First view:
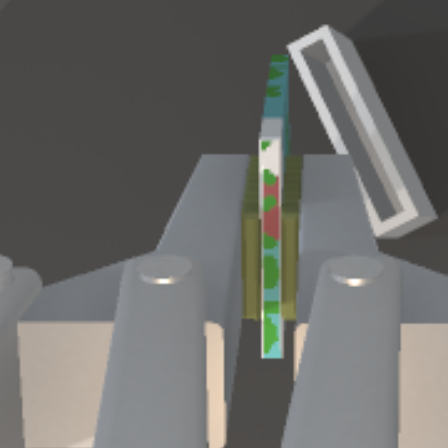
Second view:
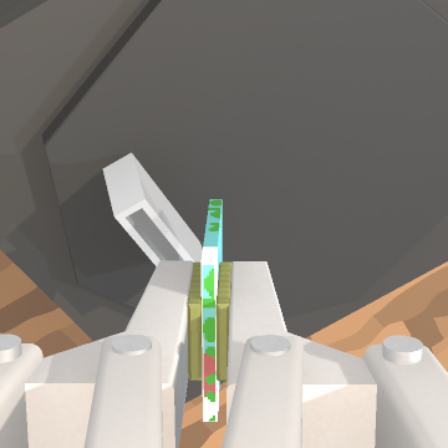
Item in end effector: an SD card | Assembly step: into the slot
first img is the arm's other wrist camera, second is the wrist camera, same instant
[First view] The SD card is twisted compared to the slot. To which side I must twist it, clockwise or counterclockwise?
Counterclockwise

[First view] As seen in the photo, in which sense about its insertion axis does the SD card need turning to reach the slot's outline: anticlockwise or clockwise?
anticlockwise

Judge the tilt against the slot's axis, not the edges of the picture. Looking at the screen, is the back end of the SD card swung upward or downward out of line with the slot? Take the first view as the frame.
downward

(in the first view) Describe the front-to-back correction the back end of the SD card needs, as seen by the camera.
Leaning away from the camera

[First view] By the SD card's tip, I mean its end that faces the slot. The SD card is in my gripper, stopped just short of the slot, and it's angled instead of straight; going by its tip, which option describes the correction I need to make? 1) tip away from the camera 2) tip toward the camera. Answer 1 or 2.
2

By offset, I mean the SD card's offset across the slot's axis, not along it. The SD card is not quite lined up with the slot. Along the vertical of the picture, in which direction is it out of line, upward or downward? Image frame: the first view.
Downward

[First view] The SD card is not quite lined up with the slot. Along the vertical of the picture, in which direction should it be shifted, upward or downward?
Upward

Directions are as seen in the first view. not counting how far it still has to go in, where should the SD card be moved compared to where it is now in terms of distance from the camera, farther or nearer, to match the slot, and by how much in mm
nearer, 6.1 mm

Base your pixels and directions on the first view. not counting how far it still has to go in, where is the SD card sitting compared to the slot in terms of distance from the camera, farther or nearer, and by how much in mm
farther, 6.1 mm
